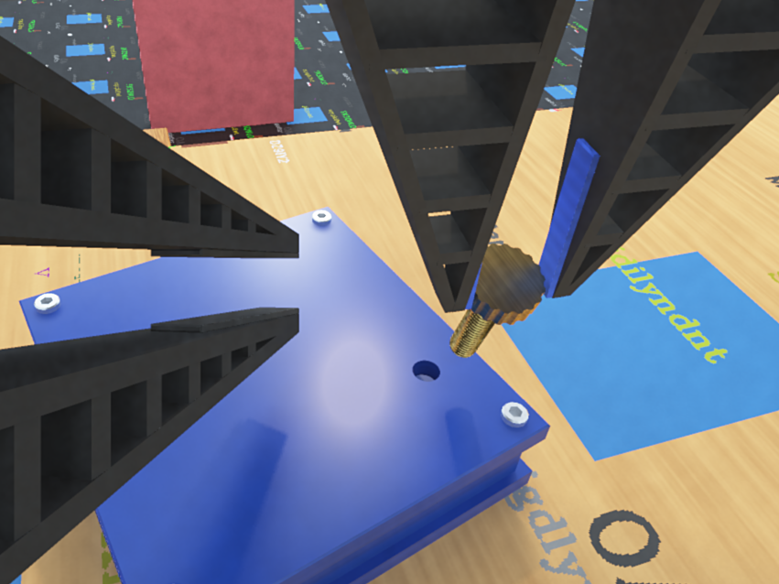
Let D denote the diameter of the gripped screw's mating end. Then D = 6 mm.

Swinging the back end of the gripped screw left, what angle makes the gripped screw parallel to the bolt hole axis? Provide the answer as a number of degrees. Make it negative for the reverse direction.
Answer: +9
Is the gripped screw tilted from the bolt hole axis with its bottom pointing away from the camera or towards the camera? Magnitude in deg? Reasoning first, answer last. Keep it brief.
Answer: Bottom at (462, 345)
20 mm back along its center line: (491, 300)
If it were straight, that would be at (479, 273)
The difference has a component of 19.7 px towards the camera
At about 3.36 px/mm, that's 19.7 / 3.36 = 5.9 mm
Its back end leans asin(5.9 / 20) = 17° that way, so its bottom points away from the camera
Answer: away, 17°
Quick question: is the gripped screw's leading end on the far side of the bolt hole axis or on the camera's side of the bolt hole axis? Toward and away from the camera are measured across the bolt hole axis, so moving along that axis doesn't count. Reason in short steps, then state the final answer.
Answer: Bottom at (462, 345), bolt hole at (426, 370)
Gap along the axis ≈ 11.0 mm
Pushed straight in, it lands at (454, 380)
Its miss has a component of 2.5 px towards the camera
Scale that way ≈ 3.34 px/mm
Offset = 2.5 / 3.34 = 0.7 mm
Answer: camera's side
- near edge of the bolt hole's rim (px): (423, 381)
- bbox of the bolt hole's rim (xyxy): [412, 360, 440, 381]
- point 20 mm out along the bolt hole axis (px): (438, 305)
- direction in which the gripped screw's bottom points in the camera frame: [-0.14, 0.52, 0.84]
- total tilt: 19°
